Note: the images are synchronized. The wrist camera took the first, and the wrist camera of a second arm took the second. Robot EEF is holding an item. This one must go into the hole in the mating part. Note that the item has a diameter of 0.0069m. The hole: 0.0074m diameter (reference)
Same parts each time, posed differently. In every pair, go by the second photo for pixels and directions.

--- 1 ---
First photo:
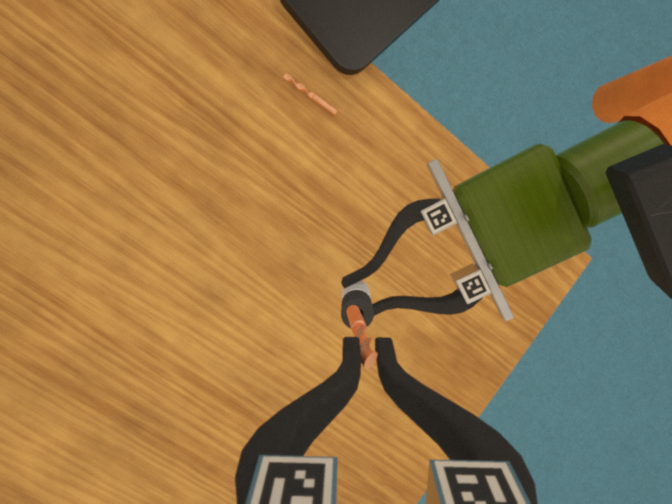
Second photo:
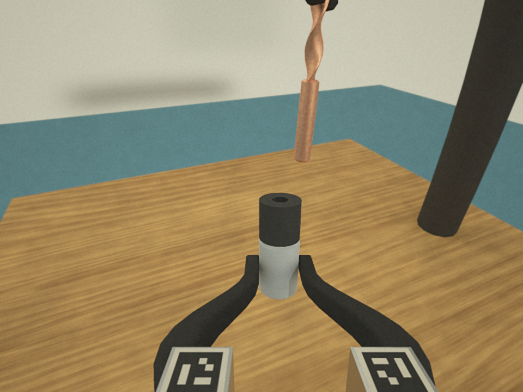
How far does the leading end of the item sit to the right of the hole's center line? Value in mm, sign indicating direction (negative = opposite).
+8.8

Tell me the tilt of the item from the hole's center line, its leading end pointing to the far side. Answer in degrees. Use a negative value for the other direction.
+5.8

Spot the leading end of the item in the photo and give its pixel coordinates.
[301, 160]

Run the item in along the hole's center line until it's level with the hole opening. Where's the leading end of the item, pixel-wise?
[299, 200]

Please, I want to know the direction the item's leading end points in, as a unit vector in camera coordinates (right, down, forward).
[-0.05, 0.90, 0.43]

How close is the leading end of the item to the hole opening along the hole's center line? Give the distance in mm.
18.5 mm

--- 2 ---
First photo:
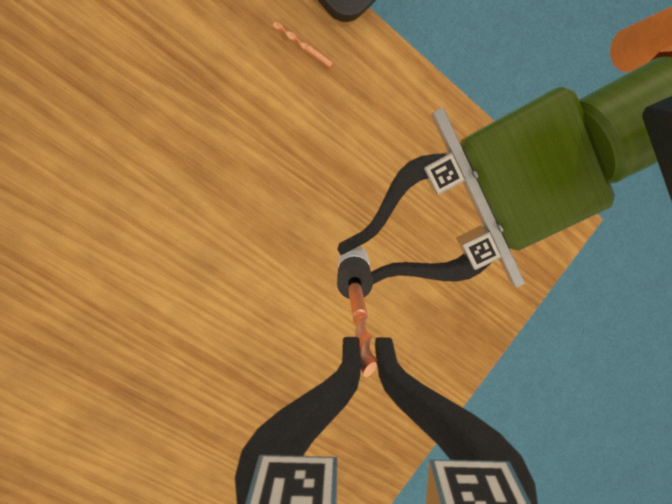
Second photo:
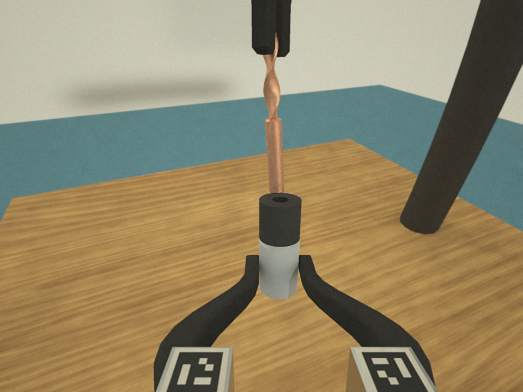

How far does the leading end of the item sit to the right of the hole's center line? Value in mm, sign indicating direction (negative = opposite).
-1.6

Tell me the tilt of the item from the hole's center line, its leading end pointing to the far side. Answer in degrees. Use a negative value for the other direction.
+1.8

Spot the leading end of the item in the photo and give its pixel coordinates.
[276, 191]

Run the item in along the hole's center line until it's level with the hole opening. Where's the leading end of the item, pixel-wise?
[276, 198]

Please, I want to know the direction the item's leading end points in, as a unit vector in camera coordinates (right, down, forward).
[0.07, 0.93, 0.36]

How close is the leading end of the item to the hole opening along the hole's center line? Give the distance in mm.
3.4 mm

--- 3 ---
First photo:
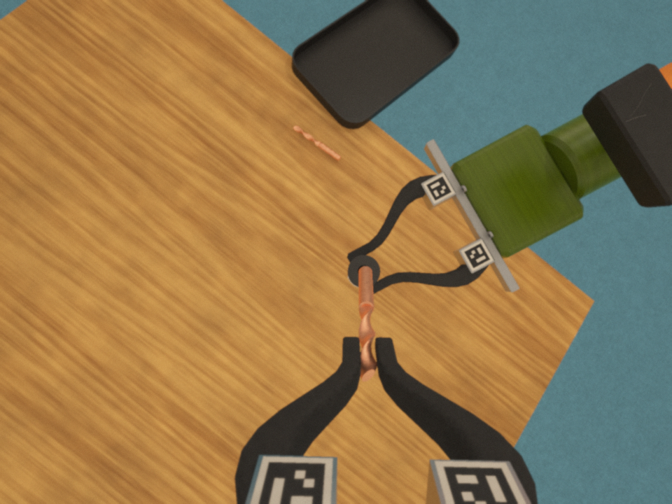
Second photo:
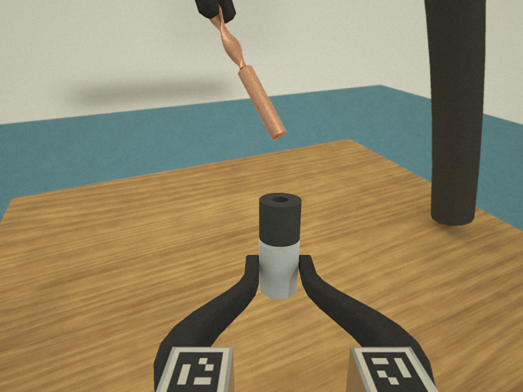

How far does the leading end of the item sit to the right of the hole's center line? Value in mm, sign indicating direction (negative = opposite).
-0.8

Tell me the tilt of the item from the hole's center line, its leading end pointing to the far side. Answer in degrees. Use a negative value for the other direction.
-16.9

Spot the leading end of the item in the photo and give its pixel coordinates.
[279, 136]

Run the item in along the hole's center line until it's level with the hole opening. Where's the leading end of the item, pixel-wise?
[278, 198]

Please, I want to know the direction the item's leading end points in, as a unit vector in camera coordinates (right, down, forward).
[0.47, 0.88, 0.01]

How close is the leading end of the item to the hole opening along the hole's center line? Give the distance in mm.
28.2 mm

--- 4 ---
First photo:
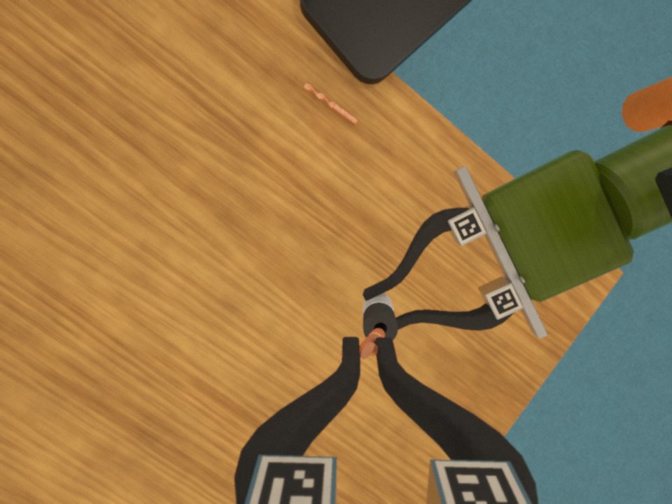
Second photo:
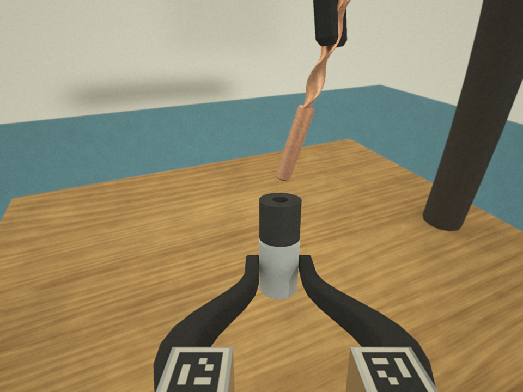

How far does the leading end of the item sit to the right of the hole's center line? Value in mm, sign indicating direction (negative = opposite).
+0.7

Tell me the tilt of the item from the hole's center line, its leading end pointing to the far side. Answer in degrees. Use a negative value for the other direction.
+1.6

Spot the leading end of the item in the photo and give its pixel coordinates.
[282, 178]

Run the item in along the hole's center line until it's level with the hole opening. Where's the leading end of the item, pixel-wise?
[281, 198]

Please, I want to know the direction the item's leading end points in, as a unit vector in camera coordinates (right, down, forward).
[-0.29, 0.89, 0.36]

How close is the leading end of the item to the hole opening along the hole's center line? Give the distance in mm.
9.4 mm

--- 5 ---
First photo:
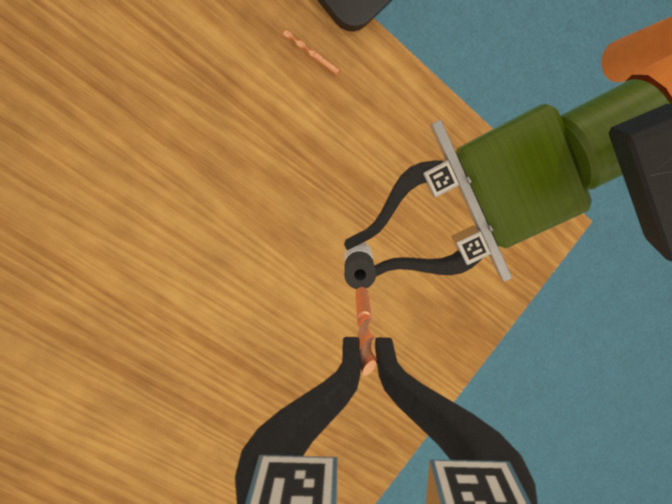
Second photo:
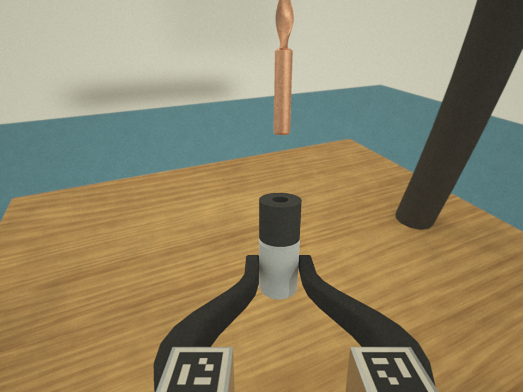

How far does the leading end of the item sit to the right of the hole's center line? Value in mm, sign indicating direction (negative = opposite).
0.0

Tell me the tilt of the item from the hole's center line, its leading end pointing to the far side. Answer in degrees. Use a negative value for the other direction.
0.0

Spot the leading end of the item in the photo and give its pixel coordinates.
[281, 133]

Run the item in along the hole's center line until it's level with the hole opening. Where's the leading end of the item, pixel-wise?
[280, 199]

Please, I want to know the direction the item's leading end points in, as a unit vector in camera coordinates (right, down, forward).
[0.00, 0.94, 0.33]

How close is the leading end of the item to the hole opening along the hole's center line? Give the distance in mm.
29.4 mm
